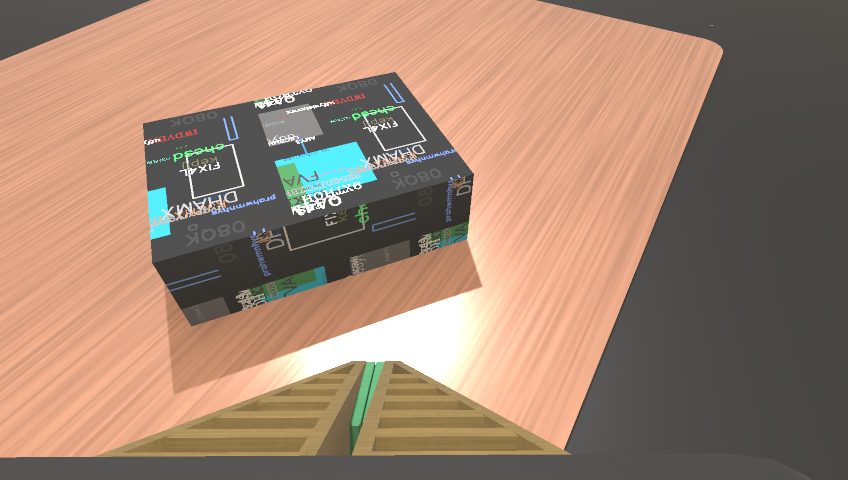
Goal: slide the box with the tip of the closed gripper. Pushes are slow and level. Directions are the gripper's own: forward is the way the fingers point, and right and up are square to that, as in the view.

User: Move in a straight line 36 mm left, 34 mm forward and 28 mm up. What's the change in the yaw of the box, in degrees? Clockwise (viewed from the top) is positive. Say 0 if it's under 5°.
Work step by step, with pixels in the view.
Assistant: The push goes from (376, 389) to (260, 247).
In the view, it goes mostly up.
The center of mass is at (307, 182). Projected to the push's height, it's at (309, 191).
The push's line passes left of the center of mass.
Pushing up, left of the center of mass, turns it clockwise.
Answer: 17
